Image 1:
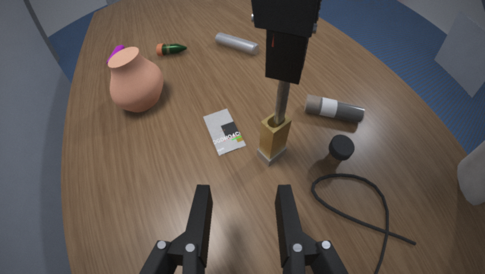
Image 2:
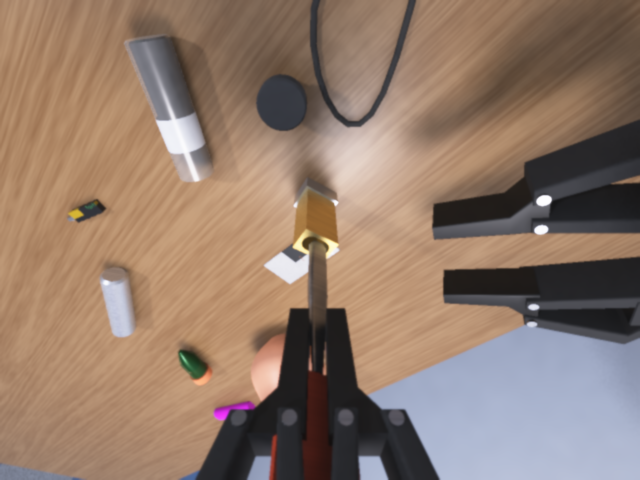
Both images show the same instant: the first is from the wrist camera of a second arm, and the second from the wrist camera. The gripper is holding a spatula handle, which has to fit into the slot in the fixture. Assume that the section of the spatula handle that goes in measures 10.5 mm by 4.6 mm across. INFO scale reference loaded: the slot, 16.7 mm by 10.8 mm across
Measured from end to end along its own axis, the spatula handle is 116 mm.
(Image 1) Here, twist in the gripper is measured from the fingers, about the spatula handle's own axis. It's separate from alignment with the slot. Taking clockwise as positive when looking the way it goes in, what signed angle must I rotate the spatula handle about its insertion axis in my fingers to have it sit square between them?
-31°
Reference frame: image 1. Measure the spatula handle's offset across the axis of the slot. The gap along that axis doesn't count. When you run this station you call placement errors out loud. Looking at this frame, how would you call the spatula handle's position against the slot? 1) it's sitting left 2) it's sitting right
2
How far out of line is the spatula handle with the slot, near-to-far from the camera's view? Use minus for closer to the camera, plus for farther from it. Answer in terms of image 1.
-1.4 mm
